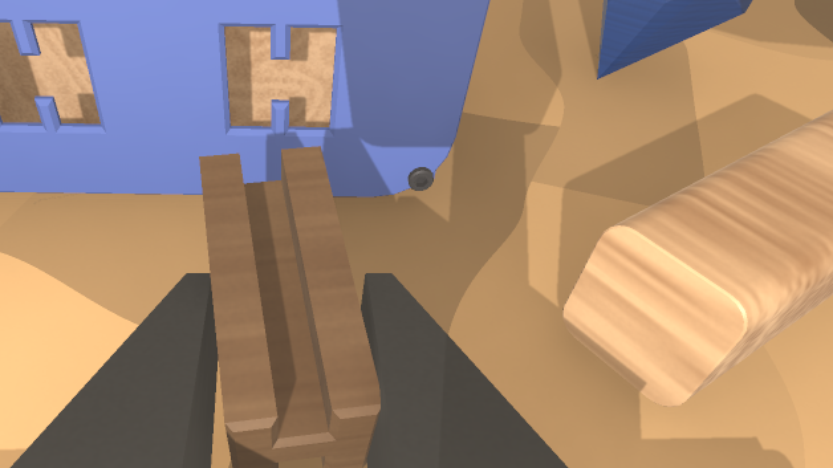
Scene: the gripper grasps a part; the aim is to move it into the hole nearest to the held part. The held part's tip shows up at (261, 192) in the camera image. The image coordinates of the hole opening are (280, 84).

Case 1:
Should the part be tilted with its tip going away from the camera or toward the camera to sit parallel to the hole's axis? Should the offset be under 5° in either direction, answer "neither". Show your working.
If it were straight, the part would be seen about 37° from end-on
It's seen about 44° from end-on
Its tail end leans 44 - 37 = 7° away from the camera, so its tip points toward the camera
Answer: away
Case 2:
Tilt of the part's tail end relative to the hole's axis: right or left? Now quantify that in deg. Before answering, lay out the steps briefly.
Tip at (261, 192)
30 mm back along its center line: (288, 358)
If it were straight, that would be at (254, 344)
The difference has a component of 34.5 px right
At about 7.96 px/mm, that's 34.5 / 7.96 = 4.3 mm
Its tail end leans asin(4.3 / 30) = 8° that way, so its tip points left
Answer: right, 8°
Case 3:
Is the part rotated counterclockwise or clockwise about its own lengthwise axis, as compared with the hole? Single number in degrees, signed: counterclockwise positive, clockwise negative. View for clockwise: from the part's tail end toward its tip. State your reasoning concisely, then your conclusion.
Across its tip, its midline runs from (210, 197) to (311, 188)
Matched to the hole, that would run from (210, 196) to (311, 188)
So it's rolled about 1° counterclockwise
Answer: +1
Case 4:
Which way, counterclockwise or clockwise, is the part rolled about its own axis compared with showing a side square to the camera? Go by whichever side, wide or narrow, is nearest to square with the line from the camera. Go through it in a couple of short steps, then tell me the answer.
Across its tip, its midline runs from (210, 197) to (311, 188)
Square to the camera, that would run from (211, 200) to (311, 184)
So it's rolled about 5° clockwise
Answer: clockwise
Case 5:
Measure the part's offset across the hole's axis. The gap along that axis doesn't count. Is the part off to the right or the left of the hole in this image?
The left
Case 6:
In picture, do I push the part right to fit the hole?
Yes
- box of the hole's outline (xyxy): [224, 29, 337, 132]
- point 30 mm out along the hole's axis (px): (278, 183)
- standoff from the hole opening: 32.2 mm
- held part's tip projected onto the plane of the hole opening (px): (266, 84)
